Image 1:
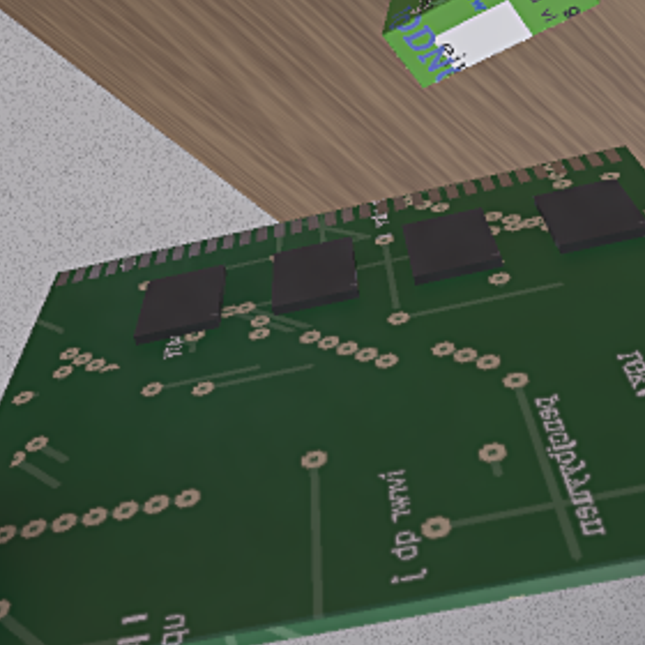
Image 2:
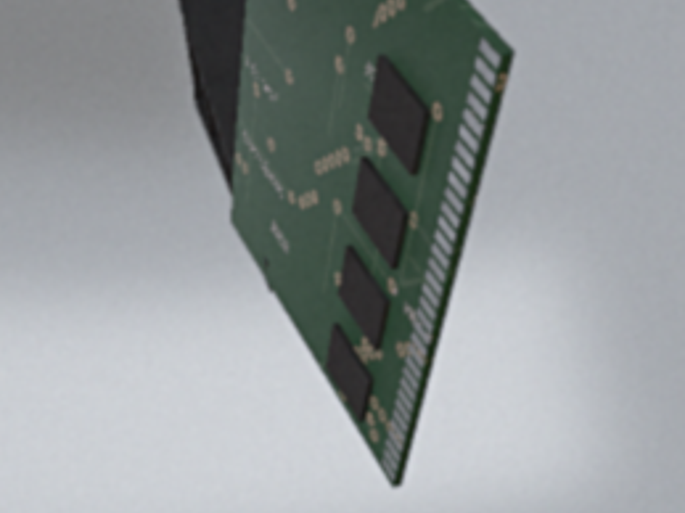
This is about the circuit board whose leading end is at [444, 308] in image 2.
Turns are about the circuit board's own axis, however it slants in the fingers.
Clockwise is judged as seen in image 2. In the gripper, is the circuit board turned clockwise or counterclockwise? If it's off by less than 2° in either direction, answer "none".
clockwise
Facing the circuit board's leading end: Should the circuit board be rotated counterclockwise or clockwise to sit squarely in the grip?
counterclockwise
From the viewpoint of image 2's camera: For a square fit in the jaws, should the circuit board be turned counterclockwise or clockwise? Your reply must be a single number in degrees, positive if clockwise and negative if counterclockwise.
-10.6
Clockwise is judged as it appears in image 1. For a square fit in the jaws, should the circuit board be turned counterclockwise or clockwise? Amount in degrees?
10.6° clockwise
